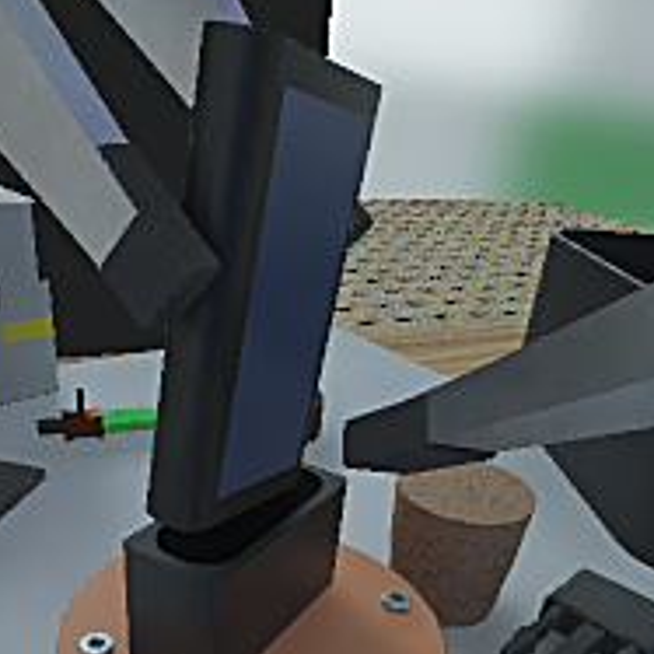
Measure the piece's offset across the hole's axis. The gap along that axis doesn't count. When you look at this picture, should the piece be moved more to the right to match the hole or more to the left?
right
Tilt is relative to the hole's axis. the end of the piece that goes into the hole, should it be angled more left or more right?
right
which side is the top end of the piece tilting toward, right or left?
right
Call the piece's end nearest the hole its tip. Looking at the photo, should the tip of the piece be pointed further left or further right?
It should be pointed further right.
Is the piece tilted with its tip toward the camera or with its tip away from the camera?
It's tilted 6° with its tip toward the camera.
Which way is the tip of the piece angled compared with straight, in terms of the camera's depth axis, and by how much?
Toward the camera, 6°
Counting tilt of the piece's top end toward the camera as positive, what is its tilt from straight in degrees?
-6°
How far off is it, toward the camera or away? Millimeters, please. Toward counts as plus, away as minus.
+5.0 mm
